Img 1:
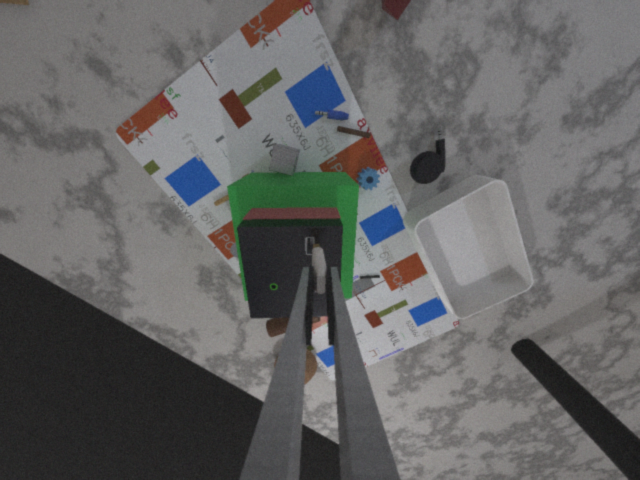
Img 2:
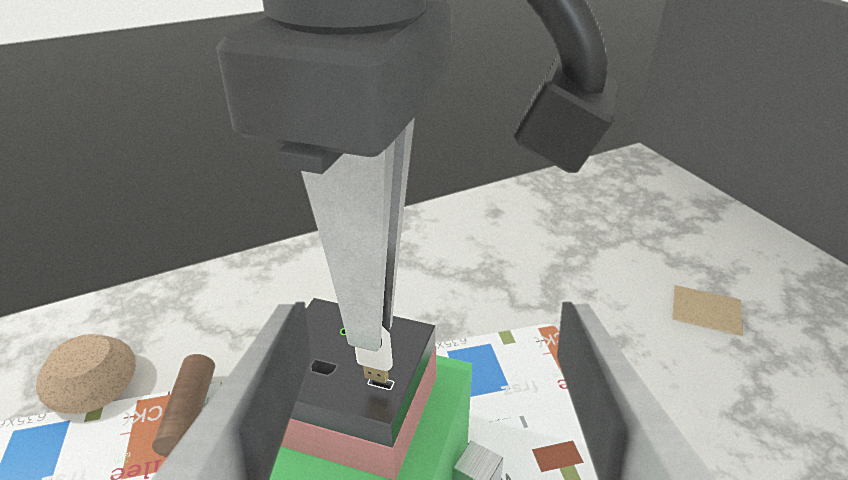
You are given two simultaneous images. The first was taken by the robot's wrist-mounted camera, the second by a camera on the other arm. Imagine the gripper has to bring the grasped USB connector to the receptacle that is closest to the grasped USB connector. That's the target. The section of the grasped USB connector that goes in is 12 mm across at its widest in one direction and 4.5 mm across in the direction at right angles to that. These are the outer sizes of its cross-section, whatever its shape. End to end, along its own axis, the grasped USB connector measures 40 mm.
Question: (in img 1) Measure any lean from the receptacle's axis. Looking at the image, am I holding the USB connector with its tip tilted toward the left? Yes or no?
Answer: Yes

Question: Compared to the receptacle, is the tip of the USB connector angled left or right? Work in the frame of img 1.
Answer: Left.

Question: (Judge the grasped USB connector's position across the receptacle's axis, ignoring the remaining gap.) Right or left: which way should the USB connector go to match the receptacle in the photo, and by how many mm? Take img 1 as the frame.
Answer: Left, 4.4 mm

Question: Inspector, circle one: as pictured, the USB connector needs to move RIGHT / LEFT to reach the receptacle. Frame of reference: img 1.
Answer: Left
